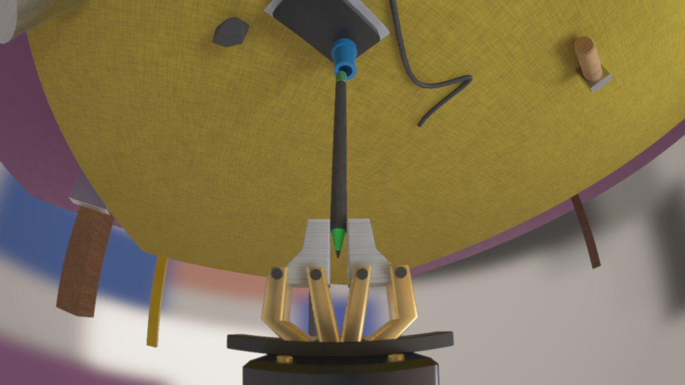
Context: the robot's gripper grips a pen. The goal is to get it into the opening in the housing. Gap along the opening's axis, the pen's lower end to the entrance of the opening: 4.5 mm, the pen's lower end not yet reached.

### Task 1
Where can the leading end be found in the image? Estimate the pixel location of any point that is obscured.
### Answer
(341, 74)
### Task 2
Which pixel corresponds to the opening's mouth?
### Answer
(345, 71)
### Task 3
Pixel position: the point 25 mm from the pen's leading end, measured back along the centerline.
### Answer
(340, 94)
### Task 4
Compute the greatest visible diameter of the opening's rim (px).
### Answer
14
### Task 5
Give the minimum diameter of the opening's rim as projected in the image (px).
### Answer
11
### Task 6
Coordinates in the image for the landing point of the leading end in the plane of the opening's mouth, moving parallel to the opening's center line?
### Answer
(341, 71)
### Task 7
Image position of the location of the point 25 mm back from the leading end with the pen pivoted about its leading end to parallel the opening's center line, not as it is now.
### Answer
(341, 95)
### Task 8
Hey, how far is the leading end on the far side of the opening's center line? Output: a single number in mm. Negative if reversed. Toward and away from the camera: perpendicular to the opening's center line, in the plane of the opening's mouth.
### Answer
-0.3
